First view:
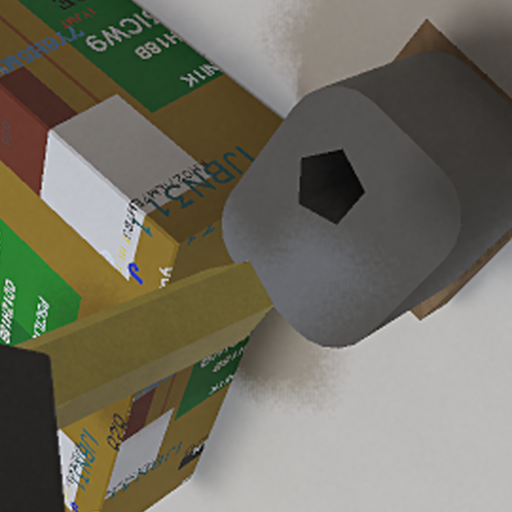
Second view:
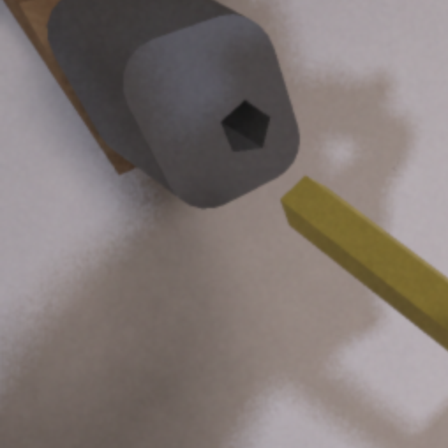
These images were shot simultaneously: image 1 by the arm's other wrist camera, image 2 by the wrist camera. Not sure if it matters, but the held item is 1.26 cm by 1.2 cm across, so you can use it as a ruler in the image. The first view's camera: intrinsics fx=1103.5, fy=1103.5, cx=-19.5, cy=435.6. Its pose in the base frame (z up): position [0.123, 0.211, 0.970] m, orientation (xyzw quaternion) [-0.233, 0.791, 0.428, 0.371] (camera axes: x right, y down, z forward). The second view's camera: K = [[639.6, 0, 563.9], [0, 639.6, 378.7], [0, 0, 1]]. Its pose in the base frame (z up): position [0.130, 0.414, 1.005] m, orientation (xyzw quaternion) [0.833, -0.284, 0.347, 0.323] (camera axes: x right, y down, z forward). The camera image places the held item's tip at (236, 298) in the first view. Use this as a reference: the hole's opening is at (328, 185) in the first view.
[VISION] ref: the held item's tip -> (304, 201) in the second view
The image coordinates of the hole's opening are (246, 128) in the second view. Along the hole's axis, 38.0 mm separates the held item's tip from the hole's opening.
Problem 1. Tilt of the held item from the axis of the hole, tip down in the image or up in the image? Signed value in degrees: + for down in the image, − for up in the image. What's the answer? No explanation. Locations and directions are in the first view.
2
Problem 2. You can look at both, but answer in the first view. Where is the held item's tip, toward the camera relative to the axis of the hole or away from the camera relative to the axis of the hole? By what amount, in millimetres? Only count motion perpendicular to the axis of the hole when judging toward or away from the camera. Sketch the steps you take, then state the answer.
The first view: tip at (236, 298), hole at (328, 185)
The second view: tip at (304, 201), hole at (246, 128)
Let g be the gap along the axis, d the offset away from the first view's camera, and s the offset downward in the first view
s ≈ 10.2 mm
In the first view it looks 19.1 mm out along the axis: 0.56 g + 0.83 d - 0.04 s = 19.1
In the second view it looks 16.8 mm out along the axis: 0.6 g - 0.43 d - 0.68 s = 16.8
Solving: g = 38.0 mm, d = -2.1 mm
Answer: toward, 2.1 mm
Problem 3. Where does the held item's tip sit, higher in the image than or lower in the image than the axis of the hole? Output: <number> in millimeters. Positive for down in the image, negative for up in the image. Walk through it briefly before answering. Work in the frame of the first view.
Tip at (236, 298), hole at (328, 185)
Gap along the axis ≈ 38.0 mm
Pushed straight in, it lands at (361, 232)
Its miss has a component of 56.9 px down in the image
Scale that way ≈ 5.59 px/mm
Offset = 56.9 / 5.59 = 10.2 mm
Answer: 10.2
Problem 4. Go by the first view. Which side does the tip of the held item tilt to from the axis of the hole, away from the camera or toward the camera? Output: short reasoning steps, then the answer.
Tip at (236, 298)
30 mm back along its center line: (123, 347)
If it were straight, that would be at (112, 362)
The difference has a component of 15.2 px toward the camera
At about 4.92 px/mm, that's 15.2 / 4.92 = 3.1 mm
Its rear end leans asin(3.1 / 30) = 6° that way, so its tip points away from the camera
Answer: away
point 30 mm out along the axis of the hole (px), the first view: (229, 231)
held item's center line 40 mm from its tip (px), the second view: (427, 296)
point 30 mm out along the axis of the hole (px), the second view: (320, 174)
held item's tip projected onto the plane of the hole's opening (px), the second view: (208, 137)
